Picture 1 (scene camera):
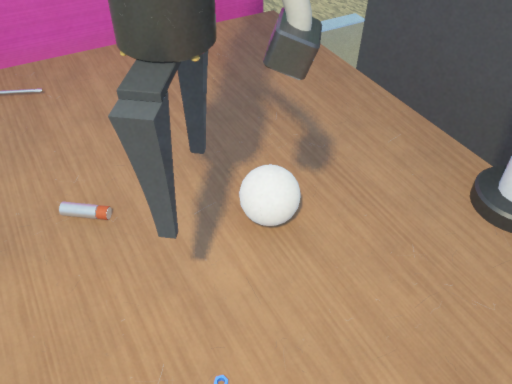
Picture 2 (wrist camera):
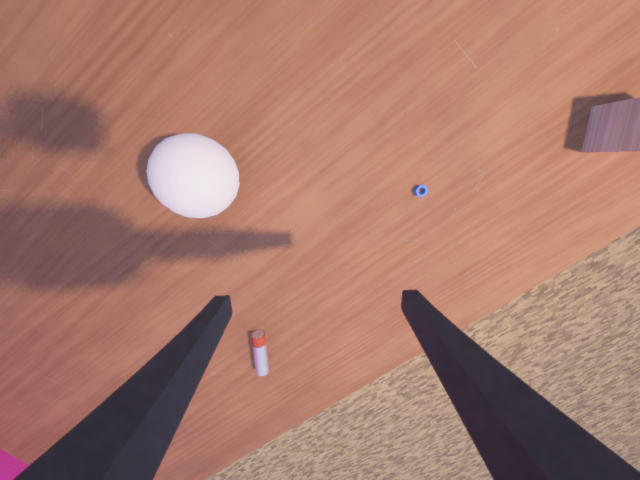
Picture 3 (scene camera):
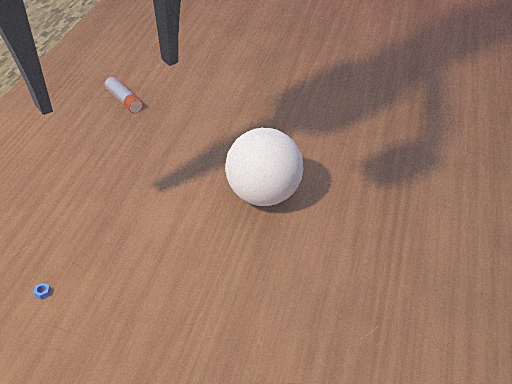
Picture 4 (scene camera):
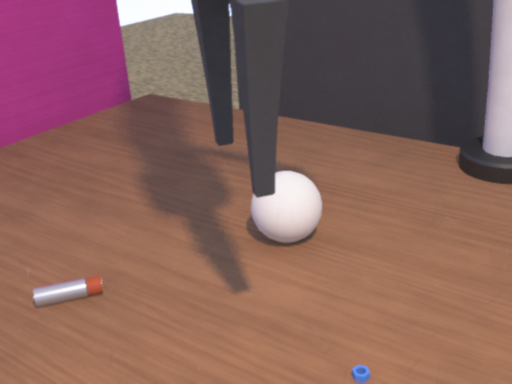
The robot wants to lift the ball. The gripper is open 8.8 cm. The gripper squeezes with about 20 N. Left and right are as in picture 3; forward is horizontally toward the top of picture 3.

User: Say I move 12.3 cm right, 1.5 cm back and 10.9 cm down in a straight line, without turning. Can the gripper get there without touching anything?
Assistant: No.
